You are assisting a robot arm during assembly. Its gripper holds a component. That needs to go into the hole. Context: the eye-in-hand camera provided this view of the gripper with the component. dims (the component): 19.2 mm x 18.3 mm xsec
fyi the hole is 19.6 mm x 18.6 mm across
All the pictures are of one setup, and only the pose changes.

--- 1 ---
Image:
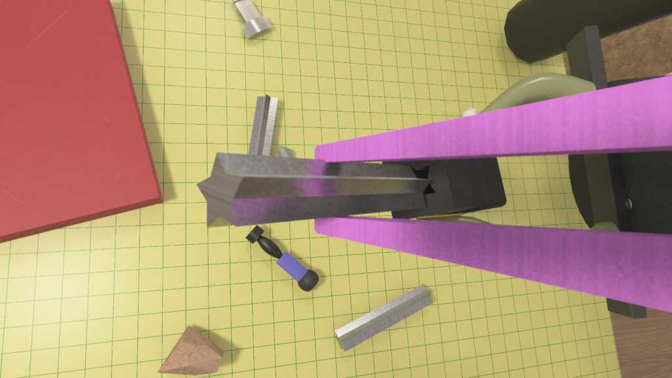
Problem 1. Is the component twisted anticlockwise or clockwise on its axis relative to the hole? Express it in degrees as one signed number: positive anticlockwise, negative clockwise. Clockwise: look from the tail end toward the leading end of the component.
-25.5
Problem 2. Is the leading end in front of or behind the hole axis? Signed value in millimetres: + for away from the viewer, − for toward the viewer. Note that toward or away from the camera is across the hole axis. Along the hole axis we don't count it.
-0.5
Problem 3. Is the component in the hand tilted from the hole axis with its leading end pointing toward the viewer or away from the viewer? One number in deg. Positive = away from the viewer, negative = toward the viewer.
-0.2
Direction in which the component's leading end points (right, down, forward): [0.63, 0.00, 0.78]
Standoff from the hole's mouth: 5.0 mm

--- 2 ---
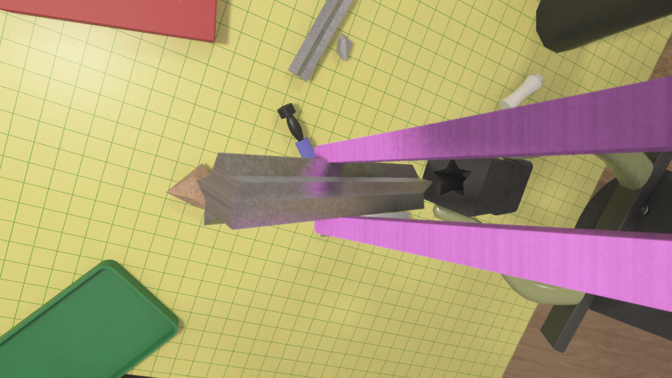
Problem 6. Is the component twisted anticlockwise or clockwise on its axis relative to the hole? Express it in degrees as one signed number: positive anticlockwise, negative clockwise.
-0.3
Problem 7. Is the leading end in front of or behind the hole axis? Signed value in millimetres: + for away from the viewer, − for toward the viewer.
4.7
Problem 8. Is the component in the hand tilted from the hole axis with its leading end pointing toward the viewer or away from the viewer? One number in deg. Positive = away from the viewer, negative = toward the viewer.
-0.5
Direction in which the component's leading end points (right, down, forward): [0.64, 0.00, 0.77]
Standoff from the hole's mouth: 29.9 mm
